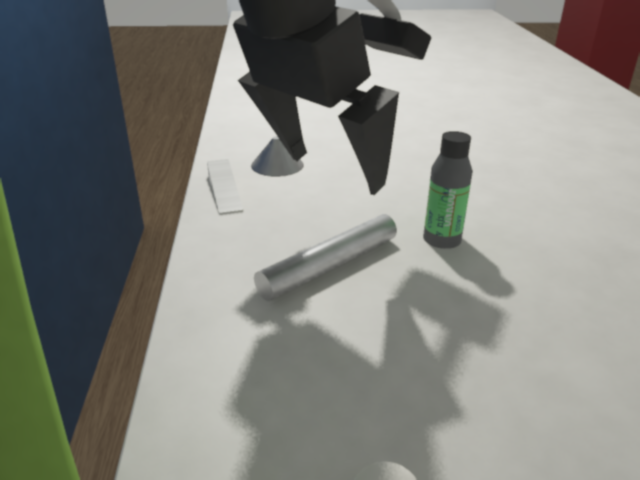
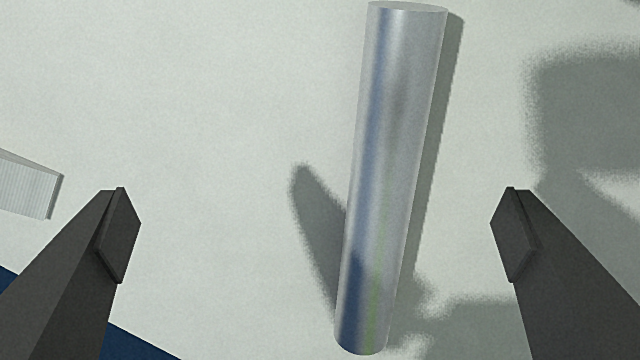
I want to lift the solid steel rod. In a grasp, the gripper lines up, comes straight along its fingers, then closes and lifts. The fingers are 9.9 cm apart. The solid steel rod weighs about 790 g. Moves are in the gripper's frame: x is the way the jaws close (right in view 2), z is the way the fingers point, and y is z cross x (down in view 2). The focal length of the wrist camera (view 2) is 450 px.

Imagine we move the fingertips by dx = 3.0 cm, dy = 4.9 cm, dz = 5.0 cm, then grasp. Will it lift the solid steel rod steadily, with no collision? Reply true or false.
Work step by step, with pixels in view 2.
Open fingertips: [269, 186] and [500, 186]
Their height above the table: 1.6 cm
Way in: clear.
The fingers overlap it by 1.6 cm from their tips.
Width at the pads: 2.8 cm
Once gripped, the pads press on it about 5° from head-on.
Weight: about 790 g
Center of mass: [379, 200]
The pads can hold that.
Answer: true

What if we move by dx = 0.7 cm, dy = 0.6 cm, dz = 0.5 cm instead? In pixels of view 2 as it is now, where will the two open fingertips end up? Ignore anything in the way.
[169, 204] and [509, 204]

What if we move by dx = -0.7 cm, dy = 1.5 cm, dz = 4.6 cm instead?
[161, 133] and [431, 133]
